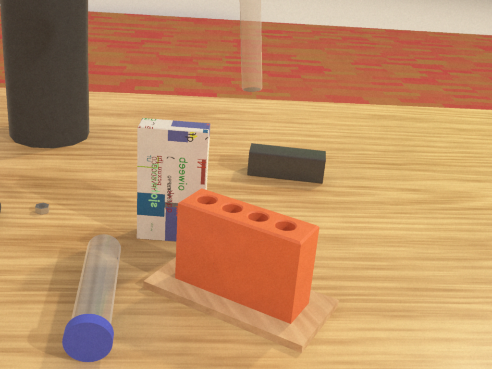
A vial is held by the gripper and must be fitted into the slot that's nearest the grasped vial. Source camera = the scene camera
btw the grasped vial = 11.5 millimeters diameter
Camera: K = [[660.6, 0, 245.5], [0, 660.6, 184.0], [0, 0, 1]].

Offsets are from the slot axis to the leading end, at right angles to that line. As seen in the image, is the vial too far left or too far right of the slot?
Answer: Too far right
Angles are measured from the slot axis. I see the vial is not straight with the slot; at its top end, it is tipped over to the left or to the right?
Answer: It is tipped to the left.
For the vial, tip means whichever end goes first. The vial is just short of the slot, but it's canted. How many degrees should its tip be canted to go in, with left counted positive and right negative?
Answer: +6°
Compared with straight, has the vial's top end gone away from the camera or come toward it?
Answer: Away
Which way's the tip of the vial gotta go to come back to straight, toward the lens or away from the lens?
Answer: Away
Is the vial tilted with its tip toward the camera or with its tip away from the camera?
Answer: It's tilted 3° with its tip toward the camera.
